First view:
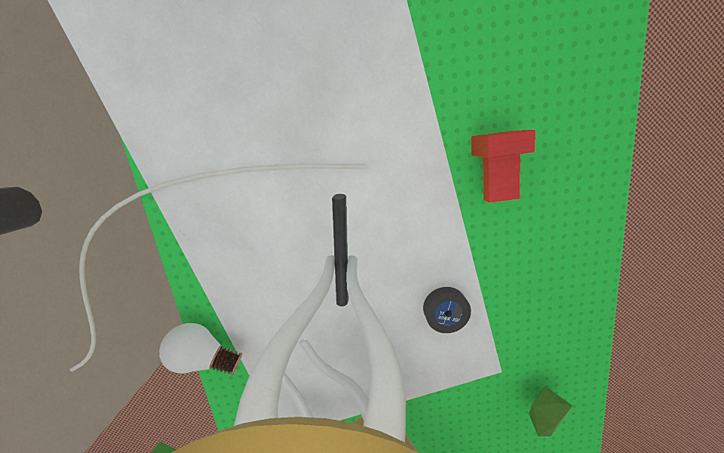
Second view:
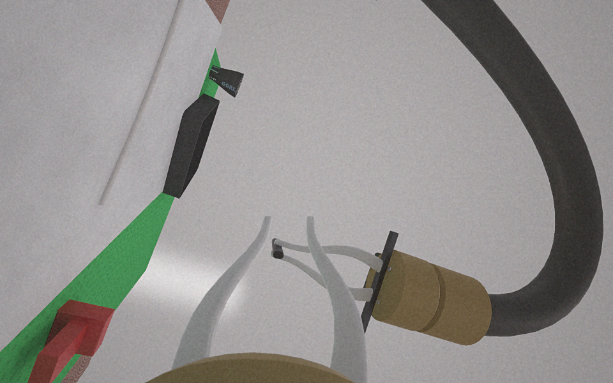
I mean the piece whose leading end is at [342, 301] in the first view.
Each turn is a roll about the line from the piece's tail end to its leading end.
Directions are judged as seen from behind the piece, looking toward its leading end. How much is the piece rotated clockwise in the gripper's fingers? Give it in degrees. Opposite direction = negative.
8.0
